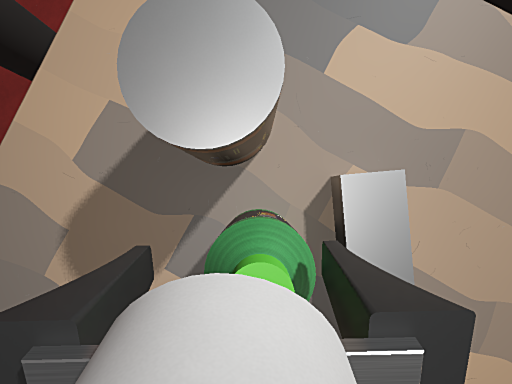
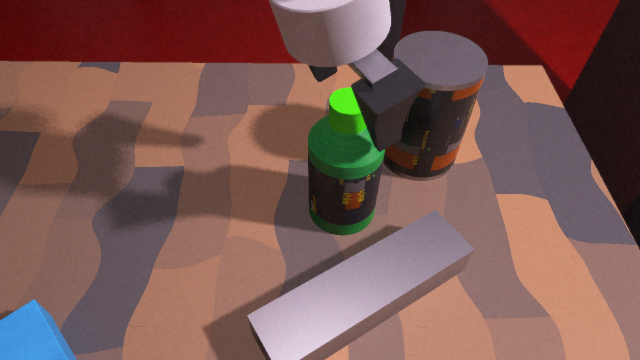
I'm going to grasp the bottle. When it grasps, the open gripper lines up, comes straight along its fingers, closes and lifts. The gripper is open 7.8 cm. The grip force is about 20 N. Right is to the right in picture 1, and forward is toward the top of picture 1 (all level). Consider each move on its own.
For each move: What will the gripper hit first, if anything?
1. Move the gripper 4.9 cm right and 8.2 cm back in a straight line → Nothing
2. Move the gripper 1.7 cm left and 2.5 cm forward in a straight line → Nothing
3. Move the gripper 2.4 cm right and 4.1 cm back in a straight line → Nothing
